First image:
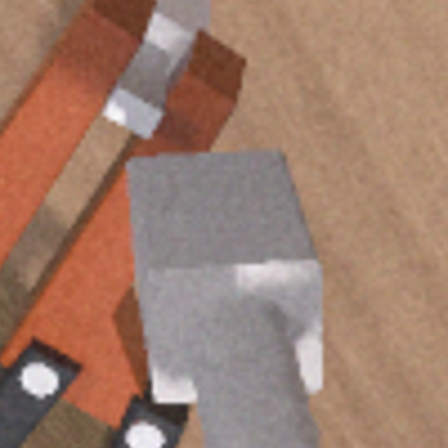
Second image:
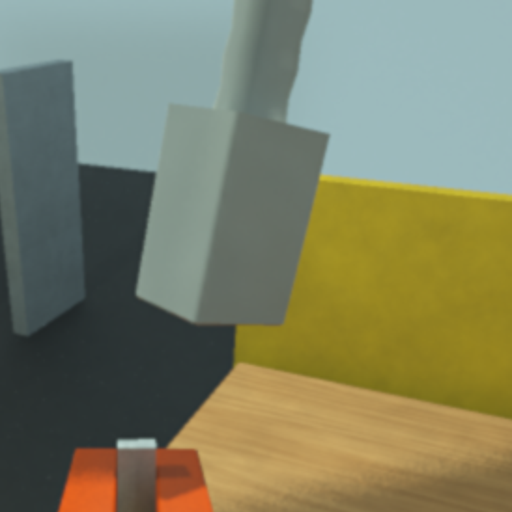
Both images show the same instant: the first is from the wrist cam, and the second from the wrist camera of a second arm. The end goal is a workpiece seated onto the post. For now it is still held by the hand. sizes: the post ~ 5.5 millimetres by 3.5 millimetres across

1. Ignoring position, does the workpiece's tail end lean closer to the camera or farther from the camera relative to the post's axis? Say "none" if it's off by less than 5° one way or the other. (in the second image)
none
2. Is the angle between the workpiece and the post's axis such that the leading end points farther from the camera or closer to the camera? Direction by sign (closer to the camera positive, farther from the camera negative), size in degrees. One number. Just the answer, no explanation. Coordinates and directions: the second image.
-3
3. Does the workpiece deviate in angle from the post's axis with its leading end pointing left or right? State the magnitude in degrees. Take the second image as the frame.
left, 10°
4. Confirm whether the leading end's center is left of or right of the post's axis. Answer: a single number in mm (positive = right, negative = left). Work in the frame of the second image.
10
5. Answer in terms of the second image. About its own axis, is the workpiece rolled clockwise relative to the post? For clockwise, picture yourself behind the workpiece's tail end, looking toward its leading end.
no
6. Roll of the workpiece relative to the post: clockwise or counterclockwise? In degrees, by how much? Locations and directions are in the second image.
counterclockwise, 33°
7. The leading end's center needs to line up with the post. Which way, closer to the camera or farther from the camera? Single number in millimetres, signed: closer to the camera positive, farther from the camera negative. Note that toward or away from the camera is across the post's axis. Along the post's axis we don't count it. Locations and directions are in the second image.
1
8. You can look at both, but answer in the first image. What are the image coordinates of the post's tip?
(133, 113)
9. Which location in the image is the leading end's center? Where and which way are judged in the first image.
(209, 215)
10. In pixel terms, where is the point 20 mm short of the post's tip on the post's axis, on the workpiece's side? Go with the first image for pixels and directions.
(124, 166)
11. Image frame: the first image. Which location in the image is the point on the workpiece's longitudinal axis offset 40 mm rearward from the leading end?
(257, 420)
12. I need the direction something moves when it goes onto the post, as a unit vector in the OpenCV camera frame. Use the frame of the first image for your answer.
[-0.10, -0.50, 0.86]
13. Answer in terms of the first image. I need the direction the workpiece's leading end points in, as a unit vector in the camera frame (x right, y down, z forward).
[-0.21, -0.61, 0.77]
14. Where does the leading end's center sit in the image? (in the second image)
(209, 310)
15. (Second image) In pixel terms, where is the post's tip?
(136, 443)
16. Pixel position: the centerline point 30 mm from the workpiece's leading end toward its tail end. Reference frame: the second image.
(258, 73)
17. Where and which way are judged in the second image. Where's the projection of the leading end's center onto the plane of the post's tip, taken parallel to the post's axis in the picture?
(205, 443)
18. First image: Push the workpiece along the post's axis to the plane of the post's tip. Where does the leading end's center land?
(211, 161)
